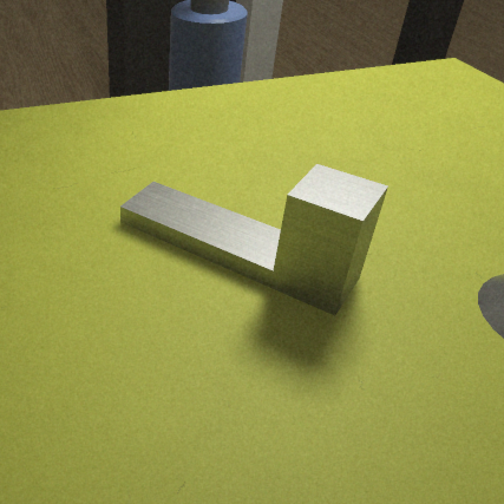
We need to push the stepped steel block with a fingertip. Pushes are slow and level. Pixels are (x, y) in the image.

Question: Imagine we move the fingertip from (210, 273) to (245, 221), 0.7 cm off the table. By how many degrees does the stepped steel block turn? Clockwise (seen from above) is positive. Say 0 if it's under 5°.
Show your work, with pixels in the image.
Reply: In the image, it goes mostly up.
The center of mass is at (278, 235). Projected to the push's height, it's at (275, 256).
The push's line passes left of the center of mass.
Pushing up, left of the center of mass, turns it clockwise.
Answer: 39
